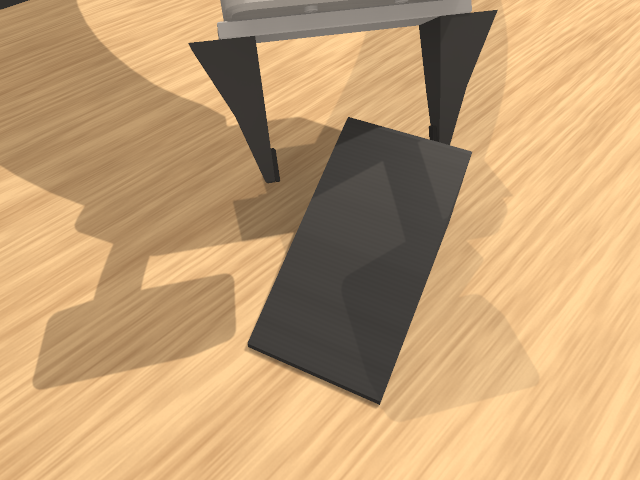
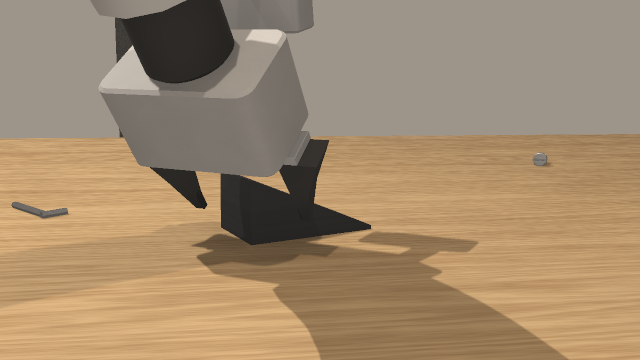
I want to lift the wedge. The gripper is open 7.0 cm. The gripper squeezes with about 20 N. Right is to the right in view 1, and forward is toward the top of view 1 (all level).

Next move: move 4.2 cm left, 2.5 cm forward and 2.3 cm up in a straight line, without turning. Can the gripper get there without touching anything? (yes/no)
yes
